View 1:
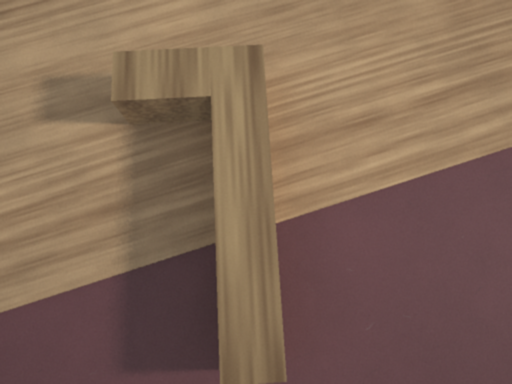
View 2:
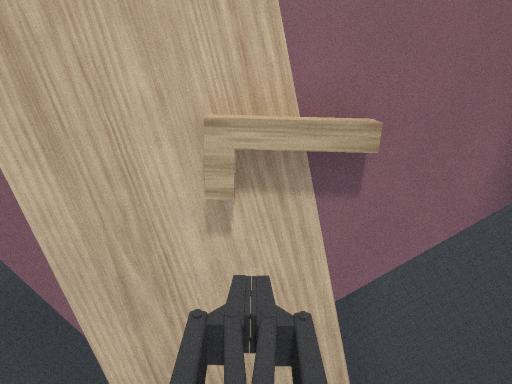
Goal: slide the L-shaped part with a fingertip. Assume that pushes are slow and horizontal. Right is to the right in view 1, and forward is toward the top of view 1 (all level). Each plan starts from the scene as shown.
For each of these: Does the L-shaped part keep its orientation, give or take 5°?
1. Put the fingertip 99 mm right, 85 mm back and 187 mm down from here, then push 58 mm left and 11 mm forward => No
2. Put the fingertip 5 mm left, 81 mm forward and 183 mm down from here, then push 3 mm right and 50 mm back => No
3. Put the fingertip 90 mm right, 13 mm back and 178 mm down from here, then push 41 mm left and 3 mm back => Yes
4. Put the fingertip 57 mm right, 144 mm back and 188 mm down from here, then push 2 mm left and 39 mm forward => Yes
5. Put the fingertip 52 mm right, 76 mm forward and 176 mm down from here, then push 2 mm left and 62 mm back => Yes
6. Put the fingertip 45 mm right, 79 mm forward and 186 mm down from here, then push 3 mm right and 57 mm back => Yes
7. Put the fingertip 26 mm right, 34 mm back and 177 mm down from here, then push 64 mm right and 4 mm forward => No
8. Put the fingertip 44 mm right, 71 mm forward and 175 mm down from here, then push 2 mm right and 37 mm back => Yes
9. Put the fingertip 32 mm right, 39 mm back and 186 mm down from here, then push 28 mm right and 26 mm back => No
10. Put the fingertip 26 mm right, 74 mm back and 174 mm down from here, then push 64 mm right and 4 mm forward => No
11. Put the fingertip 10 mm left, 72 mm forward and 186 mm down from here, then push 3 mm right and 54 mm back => No
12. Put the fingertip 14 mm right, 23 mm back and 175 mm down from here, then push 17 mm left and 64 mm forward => No
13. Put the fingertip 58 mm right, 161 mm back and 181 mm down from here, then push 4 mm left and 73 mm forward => Yes
